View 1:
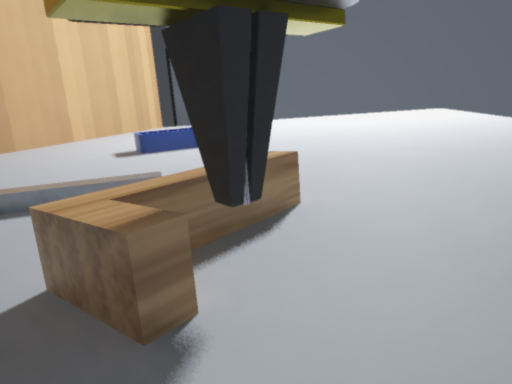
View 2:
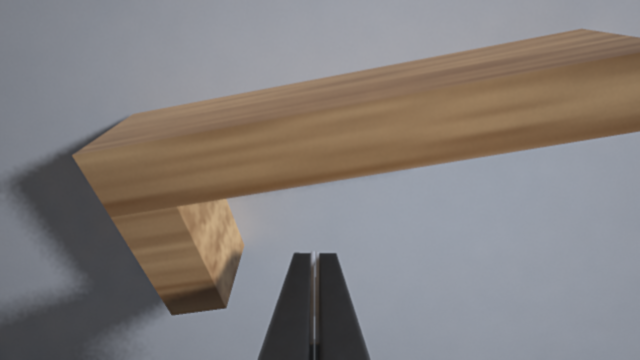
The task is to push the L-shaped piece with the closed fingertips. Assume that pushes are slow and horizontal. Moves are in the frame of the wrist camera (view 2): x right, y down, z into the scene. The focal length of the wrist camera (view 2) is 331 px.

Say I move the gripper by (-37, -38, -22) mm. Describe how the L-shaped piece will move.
It slides, and turns clockwise by about 15° (seen from above).

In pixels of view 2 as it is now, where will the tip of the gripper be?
(173, 137)
